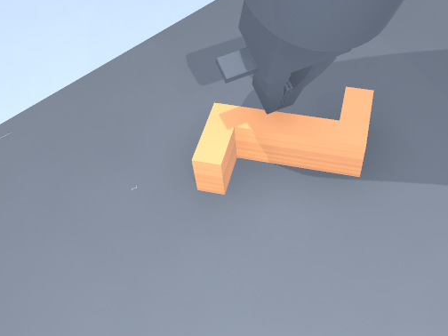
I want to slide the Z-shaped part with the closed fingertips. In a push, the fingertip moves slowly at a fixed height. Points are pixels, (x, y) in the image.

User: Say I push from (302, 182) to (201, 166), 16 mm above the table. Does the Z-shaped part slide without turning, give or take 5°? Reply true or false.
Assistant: false
